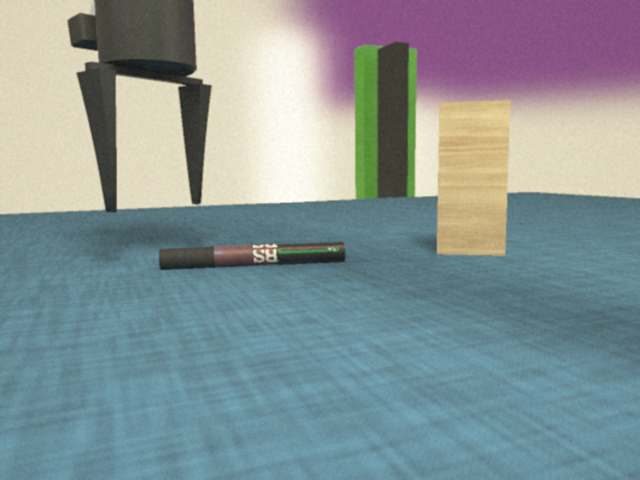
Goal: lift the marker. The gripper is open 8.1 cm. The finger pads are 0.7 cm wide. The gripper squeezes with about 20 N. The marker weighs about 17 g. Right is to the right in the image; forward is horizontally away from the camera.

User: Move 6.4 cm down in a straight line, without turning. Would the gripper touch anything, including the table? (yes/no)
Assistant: yes
